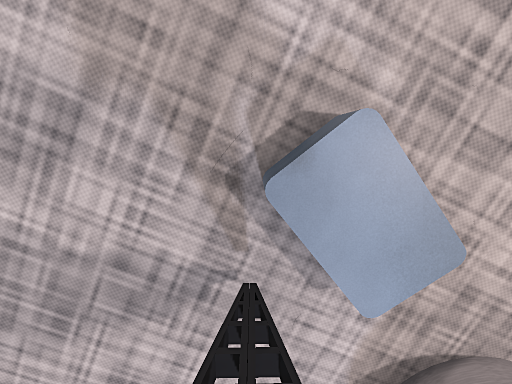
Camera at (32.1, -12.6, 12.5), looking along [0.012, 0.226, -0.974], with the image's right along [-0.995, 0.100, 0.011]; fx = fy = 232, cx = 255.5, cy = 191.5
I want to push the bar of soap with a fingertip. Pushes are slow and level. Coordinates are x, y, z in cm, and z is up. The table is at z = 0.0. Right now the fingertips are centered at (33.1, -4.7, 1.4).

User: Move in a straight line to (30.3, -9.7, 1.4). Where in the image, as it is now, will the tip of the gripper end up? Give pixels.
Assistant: (295, 193)

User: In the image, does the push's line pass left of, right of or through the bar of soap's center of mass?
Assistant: Left of it

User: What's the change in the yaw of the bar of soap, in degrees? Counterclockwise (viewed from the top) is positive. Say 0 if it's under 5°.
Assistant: -19

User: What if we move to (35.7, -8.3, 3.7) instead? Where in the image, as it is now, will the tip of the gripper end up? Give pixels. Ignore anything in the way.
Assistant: (175, 253)

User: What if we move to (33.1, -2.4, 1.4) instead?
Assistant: (254, 324)

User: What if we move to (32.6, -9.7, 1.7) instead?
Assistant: (248, 200)

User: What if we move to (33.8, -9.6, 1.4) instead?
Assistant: (225, 203)
